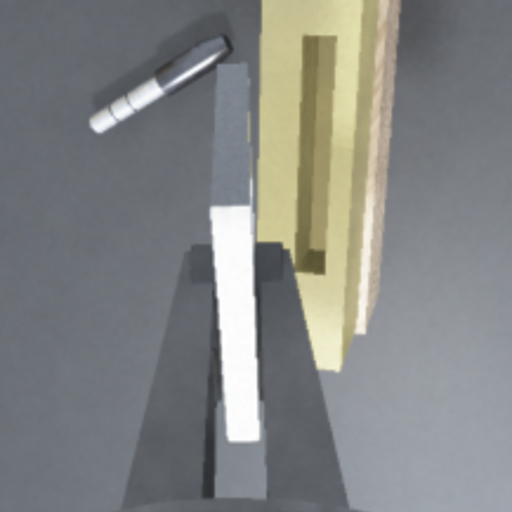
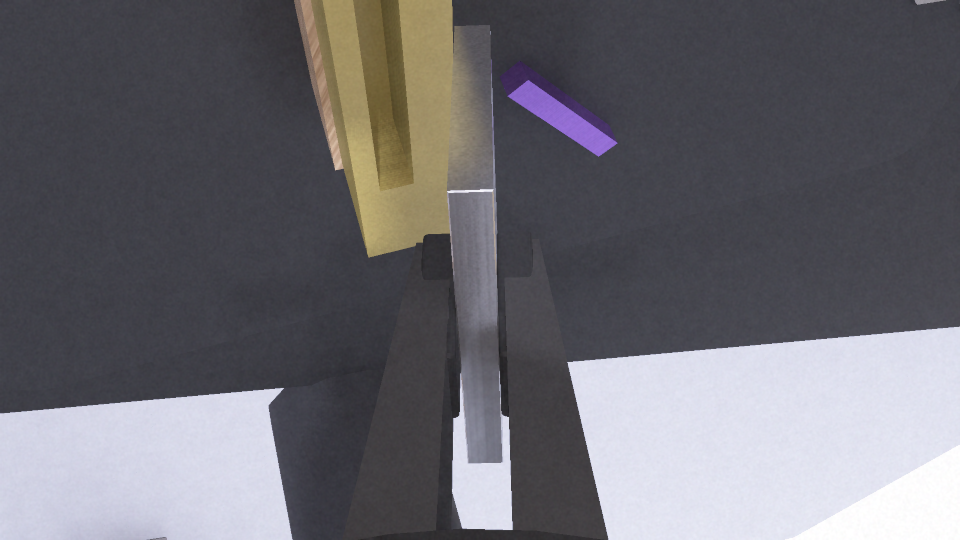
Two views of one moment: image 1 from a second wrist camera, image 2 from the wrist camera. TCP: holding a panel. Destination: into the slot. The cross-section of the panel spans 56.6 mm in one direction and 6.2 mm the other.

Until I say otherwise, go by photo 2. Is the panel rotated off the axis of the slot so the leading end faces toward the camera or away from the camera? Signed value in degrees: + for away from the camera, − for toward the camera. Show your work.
If it were straight, the panel would be seen about 55° from end-on
It's seen about 33° from end-on
Its rear end leans 55 - 33 = 22° toward the camera, so its leading end points away from the camera
Final answer: 22

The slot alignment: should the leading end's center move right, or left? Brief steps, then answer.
Leading end at [478, 162], slot at [387, 102]
Gap along the axis ≈ 20.9 mm
Pushed straight in, it lands at [449, 84]
Its miss has a component of 64.8 px right
Scale that way ≈ 4.9 px/mm
Offset = 64.8 / 4.9 = 13.2 mm
Final answer: Left

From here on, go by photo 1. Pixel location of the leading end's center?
[238, 181]

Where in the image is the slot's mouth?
[314, 160]

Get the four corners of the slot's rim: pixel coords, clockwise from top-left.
[302, 34], [337, 35], [325, 275], [294, 272]

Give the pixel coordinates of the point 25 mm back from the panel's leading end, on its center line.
[238, 250]

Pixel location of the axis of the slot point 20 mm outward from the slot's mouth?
[296, 178]

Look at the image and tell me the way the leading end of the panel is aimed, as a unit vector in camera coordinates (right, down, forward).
[0.00, -0.64, 0.77]

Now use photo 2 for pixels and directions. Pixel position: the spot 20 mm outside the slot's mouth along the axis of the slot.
[412, 179]

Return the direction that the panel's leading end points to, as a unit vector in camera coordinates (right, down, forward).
[0.00, -0.64, 0.77]

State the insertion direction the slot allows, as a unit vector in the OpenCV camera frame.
[-0.29, -0.83, 0.49]

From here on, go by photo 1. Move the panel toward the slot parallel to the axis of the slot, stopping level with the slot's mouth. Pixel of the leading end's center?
[262, 163]
